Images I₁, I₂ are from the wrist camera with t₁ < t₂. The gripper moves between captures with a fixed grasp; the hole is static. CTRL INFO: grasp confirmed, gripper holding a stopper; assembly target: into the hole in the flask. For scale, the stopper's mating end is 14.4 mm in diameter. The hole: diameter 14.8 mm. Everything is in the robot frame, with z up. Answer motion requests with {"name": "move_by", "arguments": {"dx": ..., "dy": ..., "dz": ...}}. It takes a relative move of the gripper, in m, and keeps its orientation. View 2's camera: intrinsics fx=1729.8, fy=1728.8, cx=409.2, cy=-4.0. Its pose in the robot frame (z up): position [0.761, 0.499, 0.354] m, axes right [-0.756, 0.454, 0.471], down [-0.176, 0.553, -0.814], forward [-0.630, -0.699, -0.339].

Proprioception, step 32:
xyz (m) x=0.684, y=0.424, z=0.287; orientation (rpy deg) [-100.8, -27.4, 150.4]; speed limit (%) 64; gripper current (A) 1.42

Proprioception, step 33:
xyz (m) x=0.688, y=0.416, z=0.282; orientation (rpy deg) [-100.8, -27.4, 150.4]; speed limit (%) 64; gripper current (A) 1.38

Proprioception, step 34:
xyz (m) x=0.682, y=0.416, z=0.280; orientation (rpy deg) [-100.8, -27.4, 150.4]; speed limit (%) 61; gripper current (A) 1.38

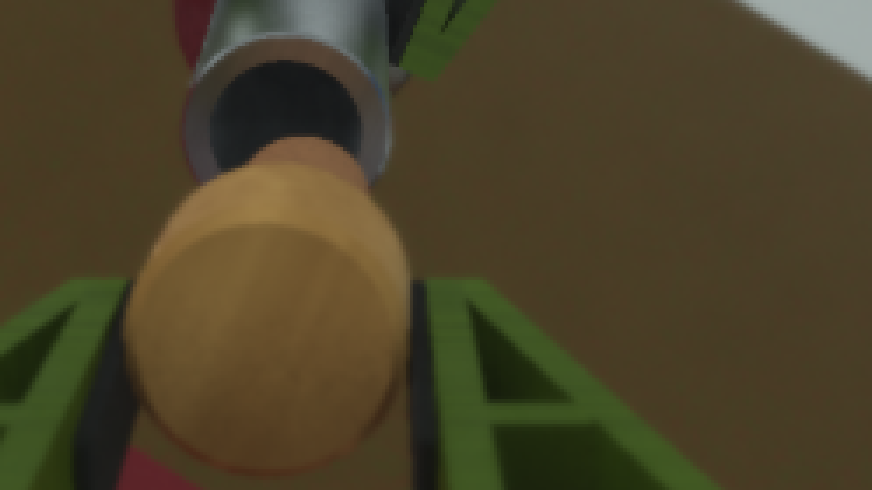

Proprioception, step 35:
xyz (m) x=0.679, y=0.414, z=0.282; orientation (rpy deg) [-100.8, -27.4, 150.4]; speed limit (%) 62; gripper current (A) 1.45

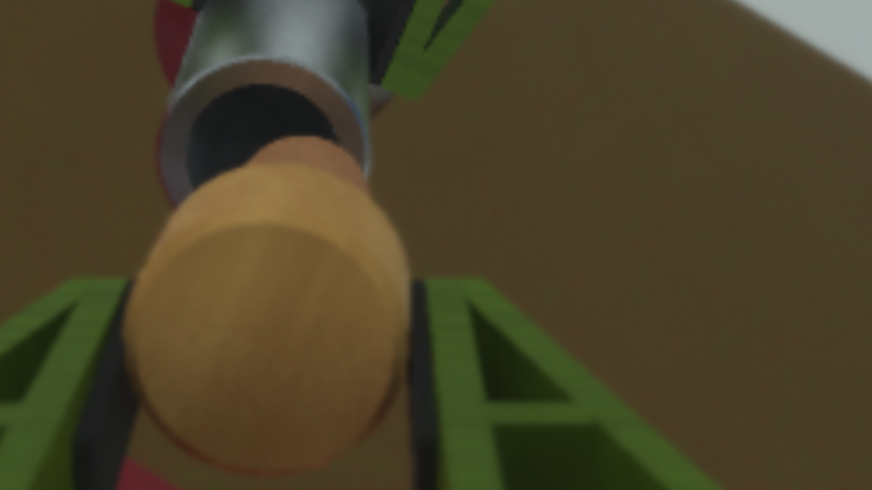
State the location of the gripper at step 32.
x=0.684, y=0.424, z=0.287

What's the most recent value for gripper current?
1.45 A

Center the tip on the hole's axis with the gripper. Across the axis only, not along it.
{"name": "move_by", "arguments": {"dx": 0.004, "dy": -0.002, "dz": 0.000}}

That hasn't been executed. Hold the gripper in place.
{"name": "move_by", "arguments": {"dx": 0.000, "dy": 0.000, "dz": 0.000}}
